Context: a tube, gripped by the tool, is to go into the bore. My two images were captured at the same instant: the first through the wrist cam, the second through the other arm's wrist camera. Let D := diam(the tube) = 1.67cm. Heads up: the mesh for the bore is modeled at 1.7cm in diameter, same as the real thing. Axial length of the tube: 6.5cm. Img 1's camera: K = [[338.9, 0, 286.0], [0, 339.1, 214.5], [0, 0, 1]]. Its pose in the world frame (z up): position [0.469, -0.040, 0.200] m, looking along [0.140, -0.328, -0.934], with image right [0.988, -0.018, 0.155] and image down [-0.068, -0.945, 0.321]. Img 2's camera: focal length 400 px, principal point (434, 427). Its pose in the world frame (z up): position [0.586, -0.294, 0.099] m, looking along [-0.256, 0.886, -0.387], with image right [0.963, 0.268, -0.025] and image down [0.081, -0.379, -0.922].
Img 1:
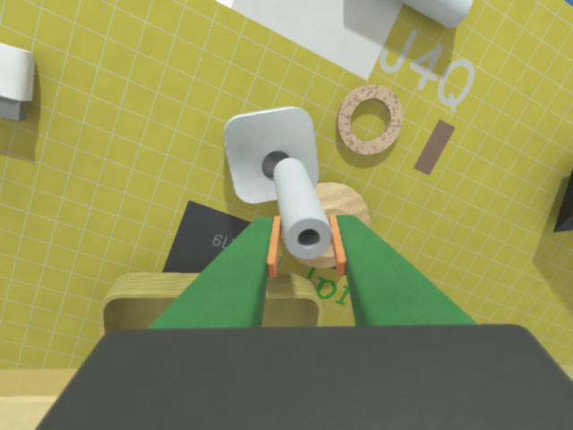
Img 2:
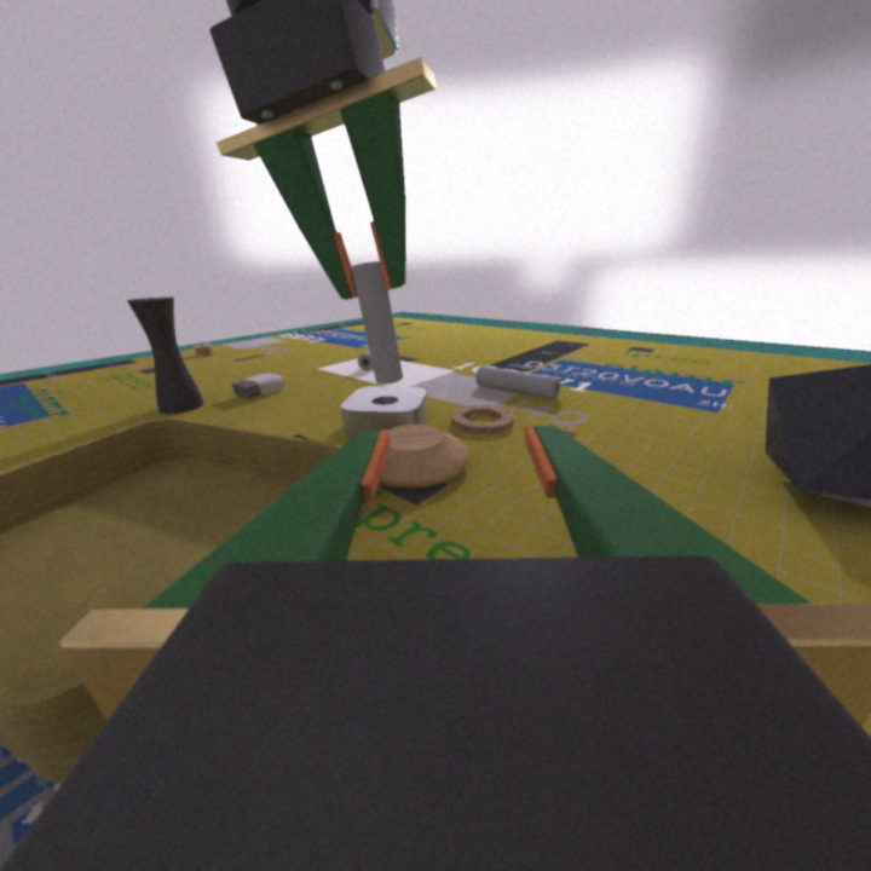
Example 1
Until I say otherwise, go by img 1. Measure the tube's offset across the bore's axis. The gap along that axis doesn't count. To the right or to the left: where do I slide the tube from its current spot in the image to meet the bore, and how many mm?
To the left, 4.5 mm
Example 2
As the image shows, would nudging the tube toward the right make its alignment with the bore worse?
Yes
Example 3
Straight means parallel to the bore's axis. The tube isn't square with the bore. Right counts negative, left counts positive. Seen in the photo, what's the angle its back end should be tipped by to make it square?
-4°
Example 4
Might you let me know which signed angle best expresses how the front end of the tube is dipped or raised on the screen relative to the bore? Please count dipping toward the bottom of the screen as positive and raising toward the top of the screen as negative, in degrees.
-7°
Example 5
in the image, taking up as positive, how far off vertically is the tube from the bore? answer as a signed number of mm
-1.3 mm
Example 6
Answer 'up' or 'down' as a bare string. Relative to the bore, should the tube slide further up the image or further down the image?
up
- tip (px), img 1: (289, 174)
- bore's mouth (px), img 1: (277, 166)
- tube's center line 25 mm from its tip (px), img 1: (295, 193)
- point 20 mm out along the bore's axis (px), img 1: (282, 174)
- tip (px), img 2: (389, 378)
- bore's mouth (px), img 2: (385, 400)
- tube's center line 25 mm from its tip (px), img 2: (381, 338)
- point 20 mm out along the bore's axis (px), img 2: (382, 368)
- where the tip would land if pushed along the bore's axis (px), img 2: (391, 401)
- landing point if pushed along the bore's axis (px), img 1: (285, 168)
